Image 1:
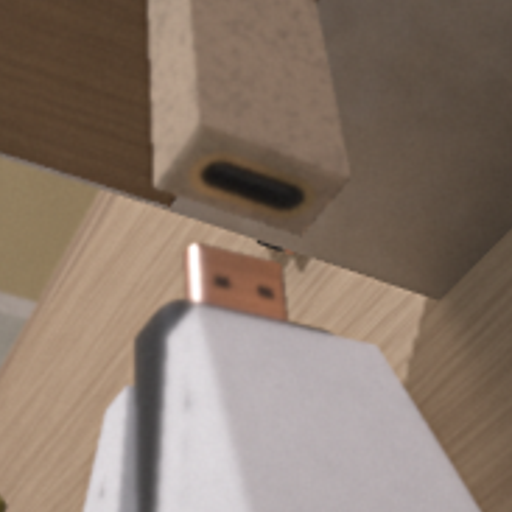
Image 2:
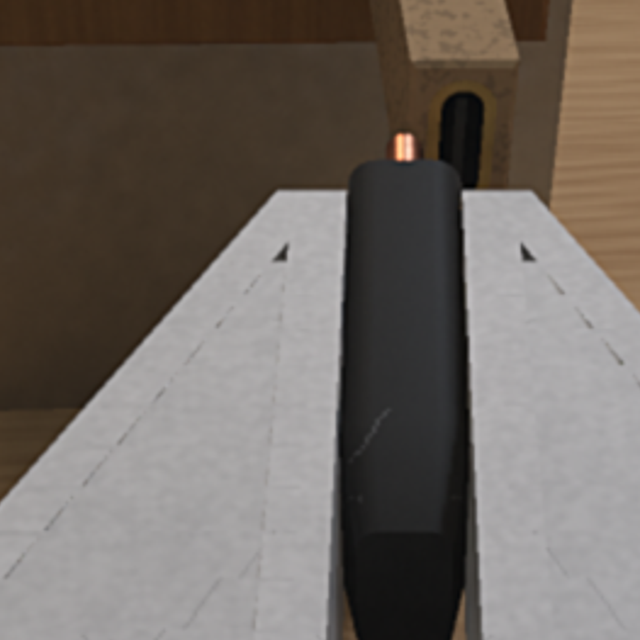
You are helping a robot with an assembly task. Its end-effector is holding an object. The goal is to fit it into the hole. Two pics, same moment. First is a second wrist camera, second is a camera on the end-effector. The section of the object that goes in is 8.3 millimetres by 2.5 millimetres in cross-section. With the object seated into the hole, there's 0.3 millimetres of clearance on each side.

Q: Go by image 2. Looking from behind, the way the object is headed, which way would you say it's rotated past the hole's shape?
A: Counterclockwise.
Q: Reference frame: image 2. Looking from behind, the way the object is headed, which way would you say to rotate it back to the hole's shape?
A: Clockwise.
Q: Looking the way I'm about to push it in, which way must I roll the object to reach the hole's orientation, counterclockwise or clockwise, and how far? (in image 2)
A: Clockwise, 3°.
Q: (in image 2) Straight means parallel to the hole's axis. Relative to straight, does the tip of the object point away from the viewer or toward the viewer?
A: toward
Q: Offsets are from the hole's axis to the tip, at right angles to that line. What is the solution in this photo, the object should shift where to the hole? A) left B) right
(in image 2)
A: B
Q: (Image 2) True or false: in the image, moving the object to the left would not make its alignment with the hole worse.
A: False
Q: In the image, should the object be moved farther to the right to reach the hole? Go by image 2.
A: Yes
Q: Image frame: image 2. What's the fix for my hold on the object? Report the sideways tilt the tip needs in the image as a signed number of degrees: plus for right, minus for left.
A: -5°
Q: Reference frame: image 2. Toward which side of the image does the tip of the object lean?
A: Right
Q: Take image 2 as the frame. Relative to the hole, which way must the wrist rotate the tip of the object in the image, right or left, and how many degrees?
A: Left, 5 degrees
